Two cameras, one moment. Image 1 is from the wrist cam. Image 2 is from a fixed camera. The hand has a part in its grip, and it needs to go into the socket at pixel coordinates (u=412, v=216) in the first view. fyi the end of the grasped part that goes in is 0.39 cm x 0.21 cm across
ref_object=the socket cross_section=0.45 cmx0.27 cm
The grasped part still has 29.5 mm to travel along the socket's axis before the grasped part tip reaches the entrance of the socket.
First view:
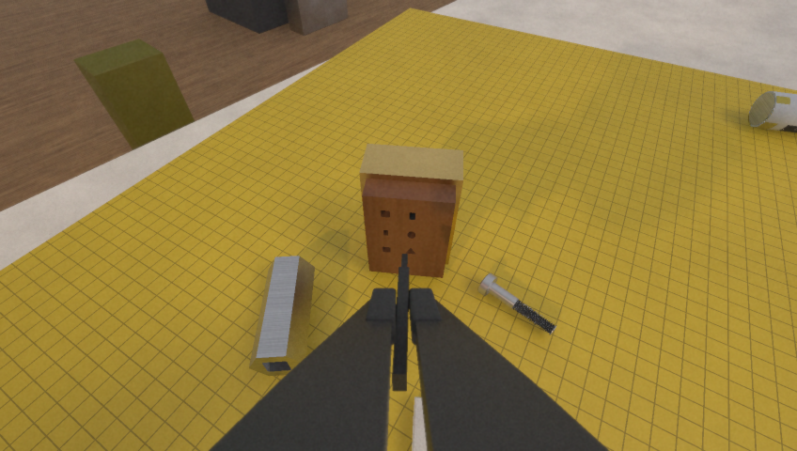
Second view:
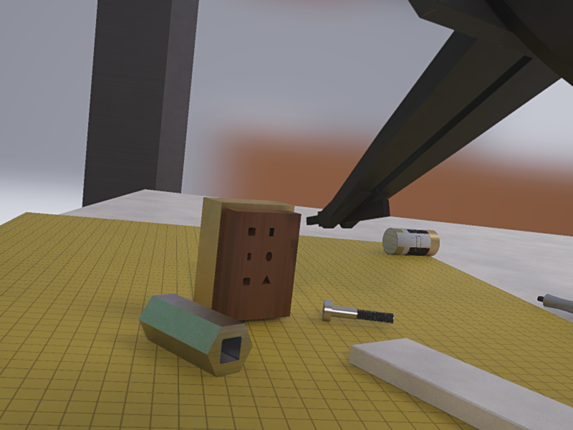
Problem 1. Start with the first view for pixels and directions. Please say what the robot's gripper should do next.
Swing the part's back end 3° to the left and 16° away from the viewer, pivoting on its leading end. Shift the part 1.0 mm to the right and 10.2 mm away from the viewer. Then slide it straight in.
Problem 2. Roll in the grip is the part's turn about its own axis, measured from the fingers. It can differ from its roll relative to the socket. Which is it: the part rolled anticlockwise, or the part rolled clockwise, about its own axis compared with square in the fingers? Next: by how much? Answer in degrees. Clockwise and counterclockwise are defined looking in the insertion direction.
Unclear from this view: somewhere between 13° clockwise and 17° anticlockwise. A closer look or another angle would help.
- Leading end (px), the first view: (404, 257)
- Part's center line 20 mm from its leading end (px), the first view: (403, 298)
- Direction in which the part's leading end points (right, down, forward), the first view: [0.04, -0.55, 0.83]
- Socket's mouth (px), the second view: (271, 232)
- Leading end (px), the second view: (307, 221)
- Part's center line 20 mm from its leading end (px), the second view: (337, 216)
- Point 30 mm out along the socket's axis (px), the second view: (306, 243)
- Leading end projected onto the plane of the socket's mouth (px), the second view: (273, 211)
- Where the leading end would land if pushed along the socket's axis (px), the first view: (412, 199)
